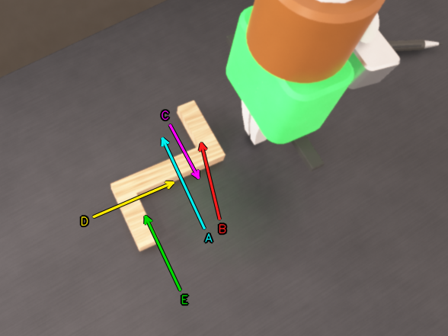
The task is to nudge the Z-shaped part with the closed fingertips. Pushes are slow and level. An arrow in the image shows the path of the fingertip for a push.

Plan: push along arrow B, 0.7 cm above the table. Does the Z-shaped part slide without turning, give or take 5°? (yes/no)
no
